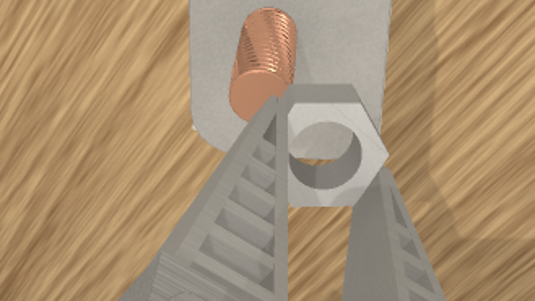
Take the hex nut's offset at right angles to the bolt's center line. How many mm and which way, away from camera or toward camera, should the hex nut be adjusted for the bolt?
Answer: 3.0 mm toward the camera.
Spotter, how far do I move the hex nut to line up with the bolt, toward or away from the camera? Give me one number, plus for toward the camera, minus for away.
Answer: +3.0 mm
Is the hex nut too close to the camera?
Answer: No.
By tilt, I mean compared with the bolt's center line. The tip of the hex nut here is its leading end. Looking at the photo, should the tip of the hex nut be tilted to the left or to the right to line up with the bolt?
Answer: To the right.
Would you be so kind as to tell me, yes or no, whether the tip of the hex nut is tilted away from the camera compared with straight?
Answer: Yes
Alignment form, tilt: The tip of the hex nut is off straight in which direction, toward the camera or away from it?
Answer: The tip is off straight by 8° away from the camera.
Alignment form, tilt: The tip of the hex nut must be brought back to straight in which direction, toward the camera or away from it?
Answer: The tip must be brought back 8° toward the camera.
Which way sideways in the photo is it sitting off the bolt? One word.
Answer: right
